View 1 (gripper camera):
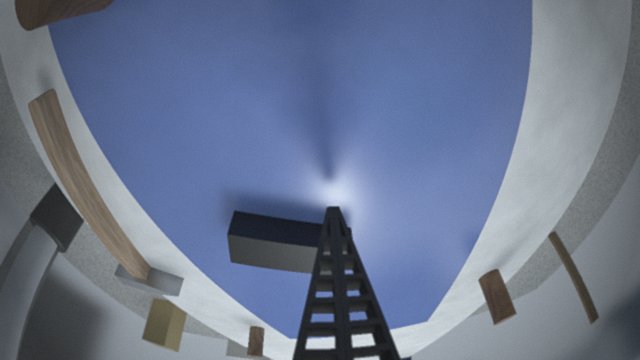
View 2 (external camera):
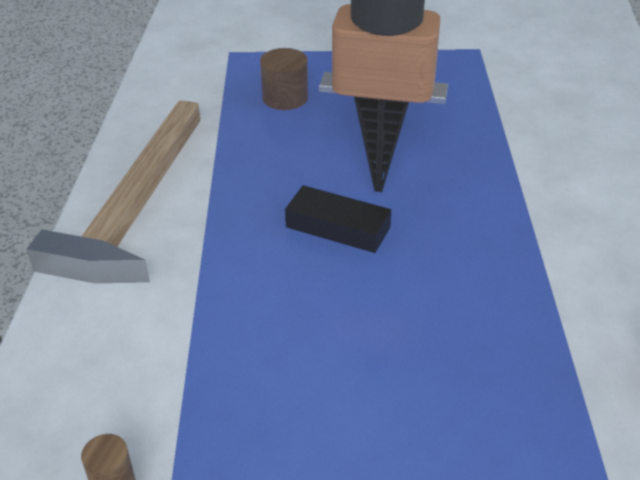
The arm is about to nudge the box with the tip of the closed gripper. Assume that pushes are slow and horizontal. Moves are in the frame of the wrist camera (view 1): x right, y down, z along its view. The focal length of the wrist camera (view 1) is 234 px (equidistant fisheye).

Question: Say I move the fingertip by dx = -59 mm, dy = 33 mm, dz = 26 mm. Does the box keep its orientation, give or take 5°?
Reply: No.

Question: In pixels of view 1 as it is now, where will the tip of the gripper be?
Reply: [250, 248]

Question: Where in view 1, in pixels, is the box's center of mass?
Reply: [289, 246]

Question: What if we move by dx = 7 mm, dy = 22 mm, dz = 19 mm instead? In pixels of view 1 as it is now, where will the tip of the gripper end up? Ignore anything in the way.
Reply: [340, 237]

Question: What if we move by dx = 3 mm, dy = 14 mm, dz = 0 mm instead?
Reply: [336, 233]

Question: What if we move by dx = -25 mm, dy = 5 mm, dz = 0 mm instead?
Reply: [290, 217]
